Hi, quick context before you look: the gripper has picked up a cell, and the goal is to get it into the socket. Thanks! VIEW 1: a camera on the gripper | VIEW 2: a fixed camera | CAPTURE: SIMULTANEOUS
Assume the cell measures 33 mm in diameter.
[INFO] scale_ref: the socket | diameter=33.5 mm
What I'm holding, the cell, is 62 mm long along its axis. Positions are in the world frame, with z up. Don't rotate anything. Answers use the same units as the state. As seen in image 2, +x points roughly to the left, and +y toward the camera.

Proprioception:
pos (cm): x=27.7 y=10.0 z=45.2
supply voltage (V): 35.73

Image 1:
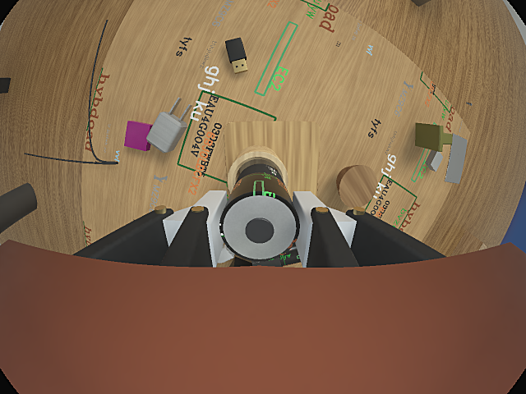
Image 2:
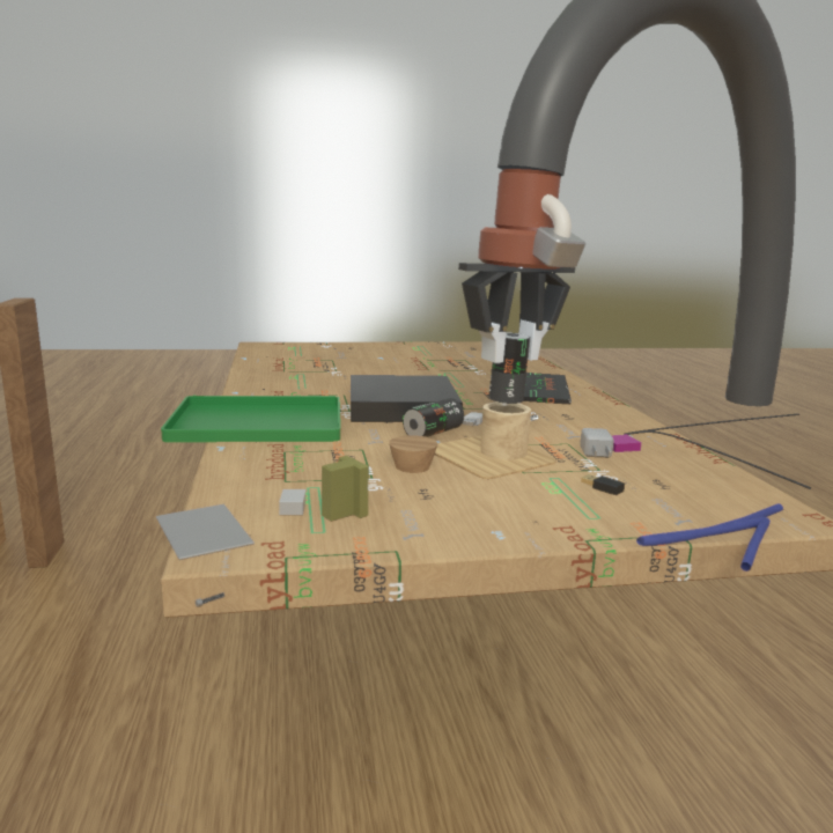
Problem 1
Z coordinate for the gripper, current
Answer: 45.2
